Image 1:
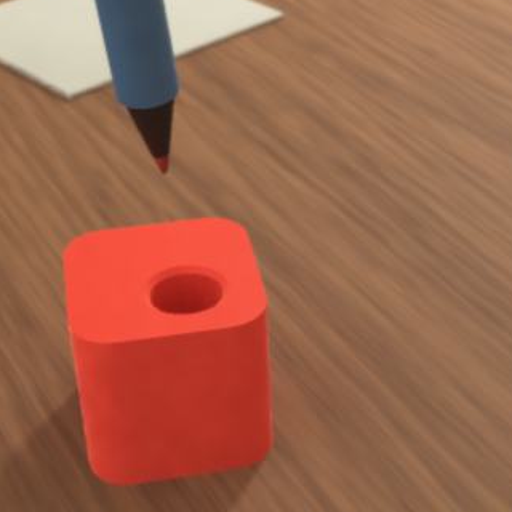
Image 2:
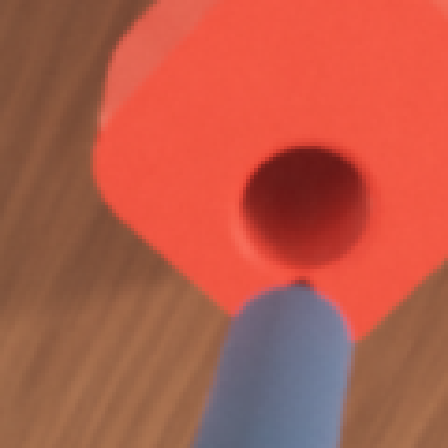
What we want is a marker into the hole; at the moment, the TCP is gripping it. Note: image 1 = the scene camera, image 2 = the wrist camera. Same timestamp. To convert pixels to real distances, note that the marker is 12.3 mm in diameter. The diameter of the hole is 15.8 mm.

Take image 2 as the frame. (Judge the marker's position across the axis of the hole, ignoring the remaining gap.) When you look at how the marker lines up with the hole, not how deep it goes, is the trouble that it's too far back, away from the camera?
No

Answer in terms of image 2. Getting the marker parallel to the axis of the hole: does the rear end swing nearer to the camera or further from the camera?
further

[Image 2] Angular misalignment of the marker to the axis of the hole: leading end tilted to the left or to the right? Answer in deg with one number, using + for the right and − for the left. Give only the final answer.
7

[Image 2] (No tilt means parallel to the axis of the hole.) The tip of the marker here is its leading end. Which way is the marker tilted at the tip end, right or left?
Right
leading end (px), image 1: [164, 172]
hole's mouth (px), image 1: [185, 289]
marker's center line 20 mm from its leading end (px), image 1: [146, 85]
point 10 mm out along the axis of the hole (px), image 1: [182, 249]
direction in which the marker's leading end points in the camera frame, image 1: [0.09, 0.78, 0.62]
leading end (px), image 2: [303, 280]
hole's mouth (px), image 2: [305, 211]
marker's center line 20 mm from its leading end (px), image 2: [288, 348]
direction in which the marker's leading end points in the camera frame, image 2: [0.19, -0.39, 0.90]
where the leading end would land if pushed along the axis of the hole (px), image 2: [293, 198]
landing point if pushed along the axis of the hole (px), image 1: [175, 289]

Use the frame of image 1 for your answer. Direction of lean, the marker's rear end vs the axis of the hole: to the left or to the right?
left

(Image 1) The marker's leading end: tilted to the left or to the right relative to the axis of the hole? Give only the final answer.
right
